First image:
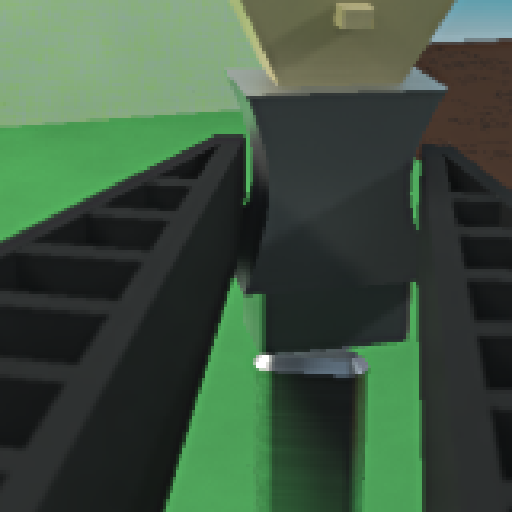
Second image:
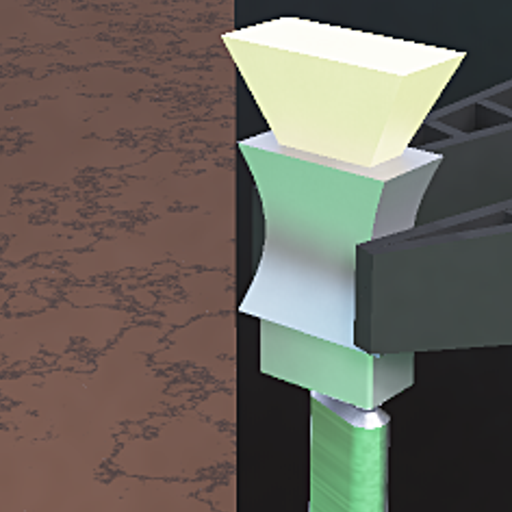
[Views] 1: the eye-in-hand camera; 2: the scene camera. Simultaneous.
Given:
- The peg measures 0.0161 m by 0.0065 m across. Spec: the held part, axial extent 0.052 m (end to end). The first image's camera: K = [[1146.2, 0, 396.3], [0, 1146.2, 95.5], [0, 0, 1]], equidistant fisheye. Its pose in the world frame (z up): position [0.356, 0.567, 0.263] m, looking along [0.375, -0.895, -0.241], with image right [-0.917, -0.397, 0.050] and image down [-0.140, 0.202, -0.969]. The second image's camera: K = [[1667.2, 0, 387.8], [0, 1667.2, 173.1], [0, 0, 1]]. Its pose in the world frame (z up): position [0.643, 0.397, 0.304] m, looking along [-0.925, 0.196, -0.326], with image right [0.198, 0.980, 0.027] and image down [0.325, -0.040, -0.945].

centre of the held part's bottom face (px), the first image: [325, 332]
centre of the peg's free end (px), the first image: [311, 352]
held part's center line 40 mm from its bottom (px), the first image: [334, 50]
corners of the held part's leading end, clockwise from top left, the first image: [242, 321], [383, 308], [410, 342], [260, 357]
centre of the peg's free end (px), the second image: [350, 395]
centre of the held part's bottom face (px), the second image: [335, 378]
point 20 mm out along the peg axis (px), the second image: [352, 272]
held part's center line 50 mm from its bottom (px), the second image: [341, 56]
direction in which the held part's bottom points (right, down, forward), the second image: [-0.03, 0.94, 0.33]
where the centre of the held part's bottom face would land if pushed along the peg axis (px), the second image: [335, 393]
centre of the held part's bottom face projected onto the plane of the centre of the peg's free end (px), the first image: [324, 348]

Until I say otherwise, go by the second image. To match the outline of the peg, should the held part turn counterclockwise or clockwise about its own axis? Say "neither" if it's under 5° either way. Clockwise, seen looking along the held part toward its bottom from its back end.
clockwise

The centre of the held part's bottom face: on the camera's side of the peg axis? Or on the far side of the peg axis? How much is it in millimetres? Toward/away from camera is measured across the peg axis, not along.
far side, 1 mm

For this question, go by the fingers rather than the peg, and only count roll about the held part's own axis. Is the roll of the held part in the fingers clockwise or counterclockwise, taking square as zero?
counterclockwise
